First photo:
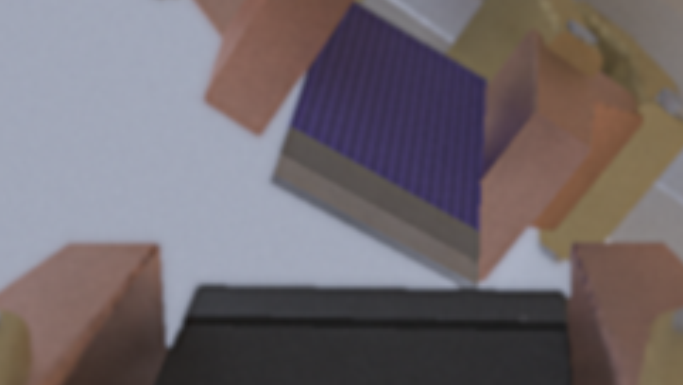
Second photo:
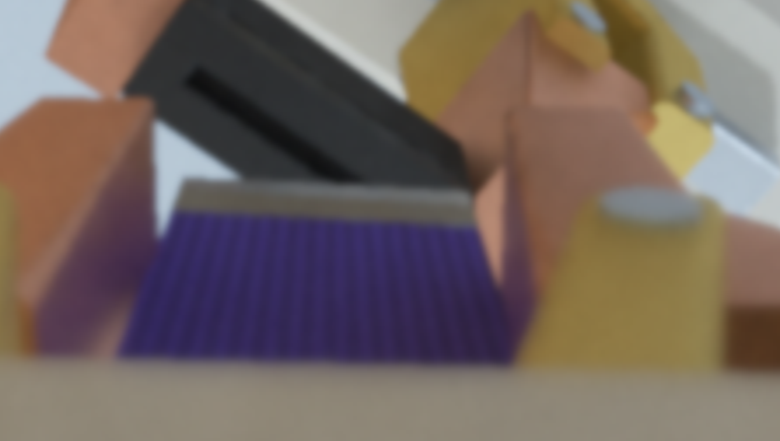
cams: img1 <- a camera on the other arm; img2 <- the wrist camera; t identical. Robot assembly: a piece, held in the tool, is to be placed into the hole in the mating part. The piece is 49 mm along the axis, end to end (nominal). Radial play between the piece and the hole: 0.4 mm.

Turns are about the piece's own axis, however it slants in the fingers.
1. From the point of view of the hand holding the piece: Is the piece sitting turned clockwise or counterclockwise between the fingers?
Clockwise
